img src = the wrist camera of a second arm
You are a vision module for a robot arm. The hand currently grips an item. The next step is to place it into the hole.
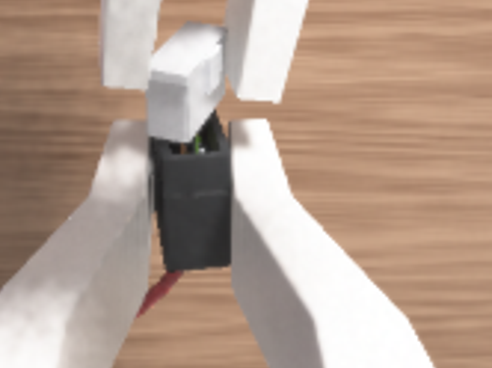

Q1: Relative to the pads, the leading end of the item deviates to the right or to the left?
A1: right

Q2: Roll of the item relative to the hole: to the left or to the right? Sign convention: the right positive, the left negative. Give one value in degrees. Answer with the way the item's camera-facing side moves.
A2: -29.8

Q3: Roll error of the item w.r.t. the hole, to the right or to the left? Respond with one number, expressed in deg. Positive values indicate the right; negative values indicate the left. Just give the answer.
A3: -29.8

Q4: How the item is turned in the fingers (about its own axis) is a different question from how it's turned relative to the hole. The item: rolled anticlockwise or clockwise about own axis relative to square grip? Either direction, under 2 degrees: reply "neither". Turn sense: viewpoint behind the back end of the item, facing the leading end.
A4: clockwise

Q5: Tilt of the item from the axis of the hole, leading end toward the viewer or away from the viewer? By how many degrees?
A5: away, 4.2 degrees

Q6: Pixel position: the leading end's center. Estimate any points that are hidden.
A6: [188, 113]

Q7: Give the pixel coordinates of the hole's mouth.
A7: [188, 126]

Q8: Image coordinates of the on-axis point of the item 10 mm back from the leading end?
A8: [187, 67]

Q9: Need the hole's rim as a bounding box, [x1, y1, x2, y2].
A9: [159, 101, 221, 155]

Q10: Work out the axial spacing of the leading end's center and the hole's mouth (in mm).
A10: 3 mm

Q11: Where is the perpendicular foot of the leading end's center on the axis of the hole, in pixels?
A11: [188, 113]

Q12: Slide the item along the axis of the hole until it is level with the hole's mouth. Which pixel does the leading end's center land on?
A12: [188, 125]

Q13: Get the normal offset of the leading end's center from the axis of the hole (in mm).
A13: 0 mm
